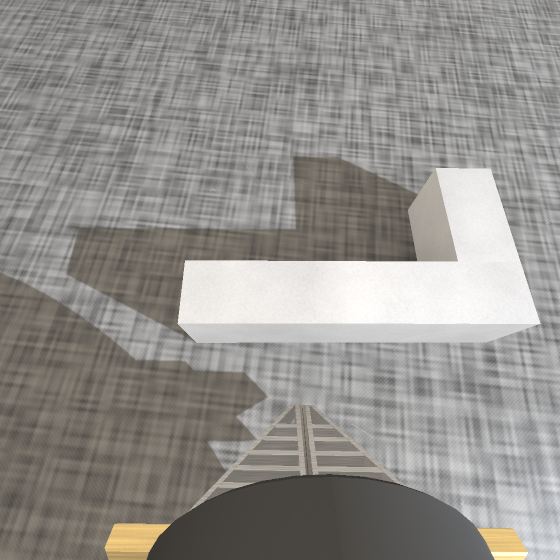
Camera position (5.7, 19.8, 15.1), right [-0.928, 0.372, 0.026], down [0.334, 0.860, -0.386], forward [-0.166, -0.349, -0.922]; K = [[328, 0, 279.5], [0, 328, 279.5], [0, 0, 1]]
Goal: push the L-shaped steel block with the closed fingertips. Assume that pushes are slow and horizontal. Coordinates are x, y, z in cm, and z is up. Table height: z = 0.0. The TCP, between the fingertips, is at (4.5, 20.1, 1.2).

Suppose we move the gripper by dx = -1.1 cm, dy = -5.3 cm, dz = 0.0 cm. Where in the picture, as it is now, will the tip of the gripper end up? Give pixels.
(278, 286)

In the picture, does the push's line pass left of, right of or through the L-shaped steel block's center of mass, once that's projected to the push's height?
Left of it

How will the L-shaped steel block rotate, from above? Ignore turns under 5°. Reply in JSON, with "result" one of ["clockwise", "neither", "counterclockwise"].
{"result": "clockwise"}

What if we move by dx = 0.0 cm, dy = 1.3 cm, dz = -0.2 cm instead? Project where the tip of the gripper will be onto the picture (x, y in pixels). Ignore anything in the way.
(314, 445)

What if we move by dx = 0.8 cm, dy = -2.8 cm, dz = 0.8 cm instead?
(257, 348)
